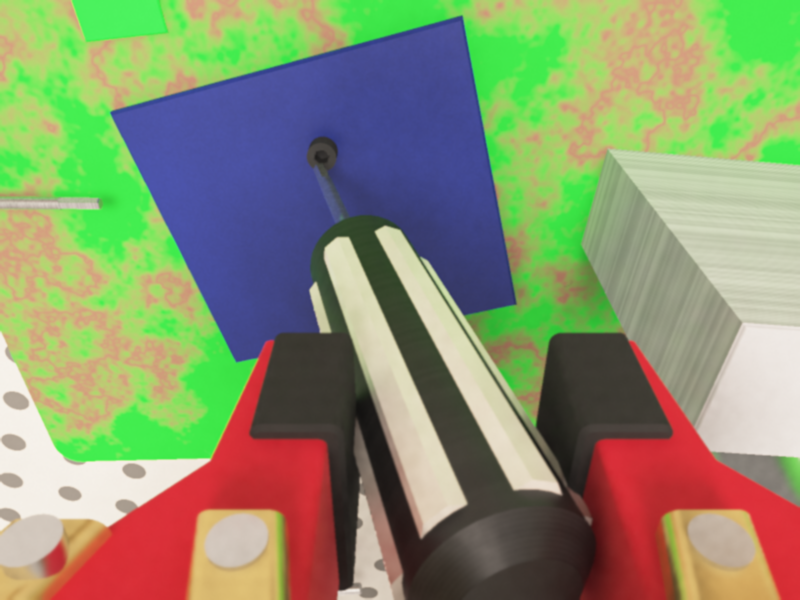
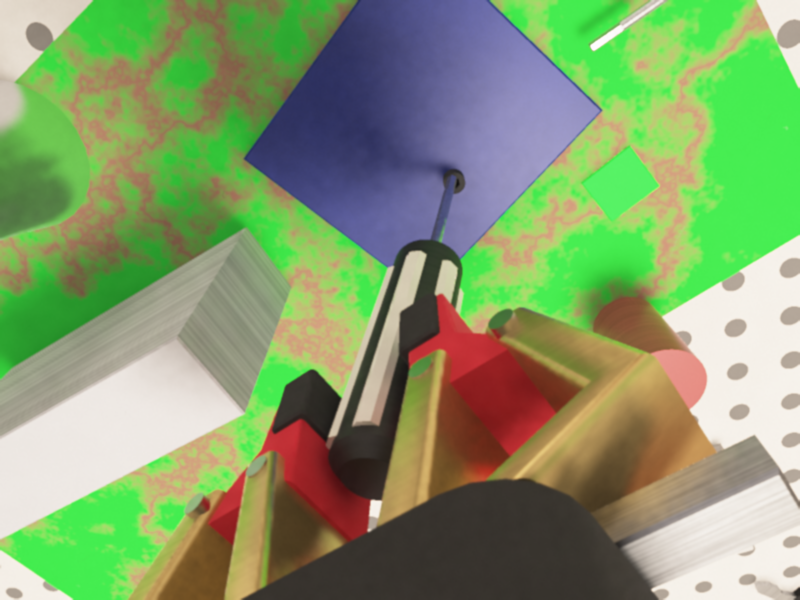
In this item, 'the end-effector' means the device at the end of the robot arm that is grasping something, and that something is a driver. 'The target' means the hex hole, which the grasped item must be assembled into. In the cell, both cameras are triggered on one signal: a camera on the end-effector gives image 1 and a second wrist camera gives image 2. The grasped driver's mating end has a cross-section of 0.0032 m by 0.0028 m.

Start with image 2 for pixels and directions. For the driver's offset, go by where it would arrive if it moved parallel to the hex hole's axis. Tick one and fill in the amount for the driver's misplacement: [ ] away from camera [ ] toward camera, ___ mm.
Toward camera, 2.2 mm
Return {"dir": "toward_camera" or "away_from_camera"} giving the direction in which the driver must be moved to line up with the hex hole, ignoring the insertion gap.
{"dir": "away_from_camera"}
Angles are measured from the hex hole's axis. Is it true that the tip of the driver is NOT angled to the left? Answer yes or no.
yes
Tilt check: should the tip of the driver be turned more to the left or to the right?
left
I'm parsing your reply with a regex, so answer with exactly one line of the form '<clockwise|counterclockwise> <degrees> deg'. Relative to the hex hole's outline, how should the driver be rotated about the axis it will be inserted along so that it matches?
counterclockwise 14 deg
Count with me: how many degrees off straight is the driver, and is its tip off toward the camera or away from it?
8 degrees, toward the camera.
